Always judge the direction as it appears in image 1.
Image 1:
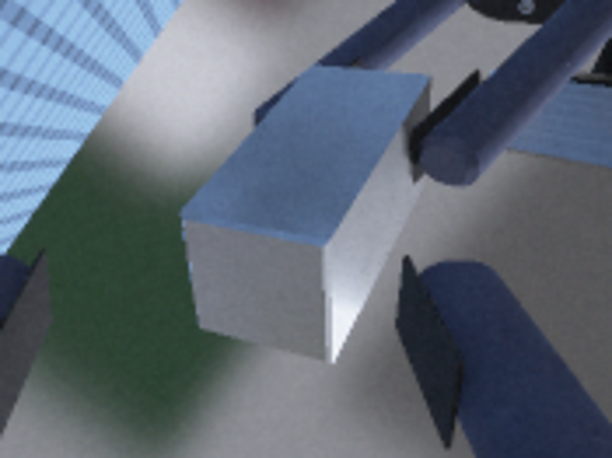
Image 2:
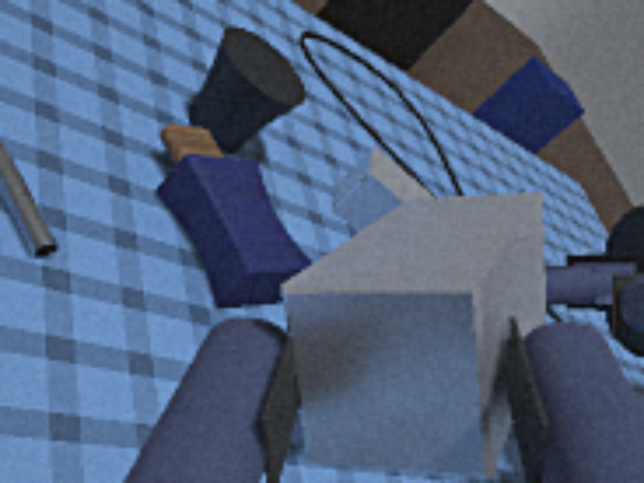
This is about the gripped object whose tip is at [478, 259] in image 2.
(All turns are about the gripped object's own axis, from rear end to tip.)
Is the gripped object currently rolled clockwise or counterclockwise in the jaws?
clockwise
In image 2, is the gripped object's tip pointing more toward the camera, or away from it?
away
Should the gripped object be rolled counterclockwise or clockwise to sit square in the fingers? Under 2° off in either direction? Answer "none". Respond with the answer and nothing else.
counterclockwise
